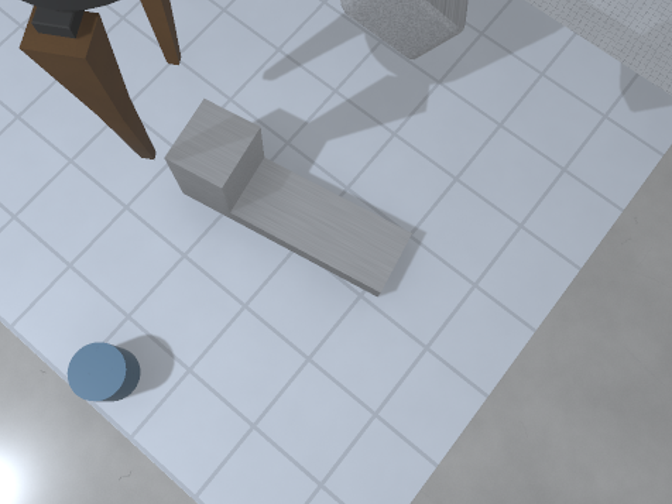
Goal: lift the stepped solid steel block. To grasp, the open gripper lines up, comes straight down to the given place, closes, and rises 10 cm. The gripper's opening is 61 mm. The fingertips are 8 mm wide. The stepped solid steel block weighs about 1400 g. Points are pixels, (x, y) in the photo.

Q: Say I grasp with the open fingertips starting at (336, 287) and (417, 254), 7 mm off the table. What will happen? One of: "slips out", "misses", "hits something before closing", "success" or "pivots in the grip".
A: slips out
